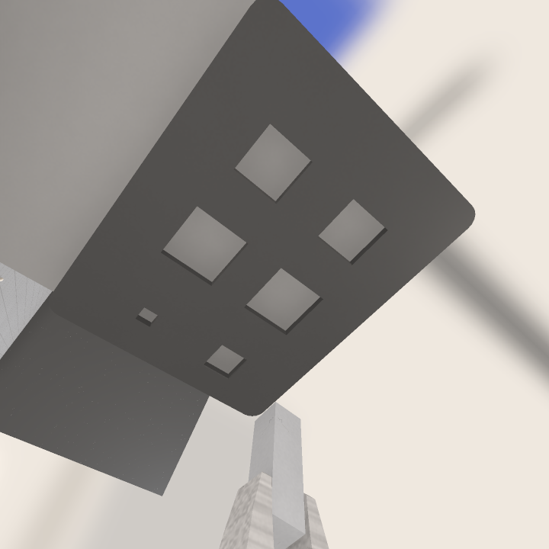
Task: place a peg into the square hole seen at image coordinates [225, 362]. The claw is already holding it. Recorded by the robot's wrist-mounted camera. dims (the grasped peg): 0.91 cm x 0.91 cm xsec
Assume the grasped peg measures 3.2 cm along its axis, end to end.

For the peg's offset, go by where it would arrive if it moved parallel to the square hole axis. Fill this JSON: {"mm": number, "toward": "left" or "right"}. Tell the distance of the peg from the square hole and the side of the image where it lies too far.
{"mm": 16, "toward": "right"}
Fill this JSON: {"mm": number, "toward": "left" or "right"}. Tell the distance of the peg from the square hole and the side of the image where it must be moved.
{"mm": 16, "toward": "left"}
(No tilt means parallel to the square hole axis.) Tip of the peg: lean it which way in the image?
Left
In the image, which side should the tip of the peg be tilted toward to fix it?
Left
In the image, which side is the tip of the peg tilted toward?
Right
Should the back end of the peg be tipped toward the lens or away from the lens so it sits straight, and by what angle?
Away from the lens, 6°
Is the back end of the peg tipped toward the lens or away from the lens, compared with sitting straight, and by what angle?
Toward the lens, 6°
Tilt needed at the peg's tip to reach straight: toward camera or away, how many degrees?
Toward, 6°
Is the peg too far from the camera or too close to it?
Too close to the camera, by 1 mm.
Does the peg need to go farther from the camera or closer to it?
Farther from the camera, by 1 mm.
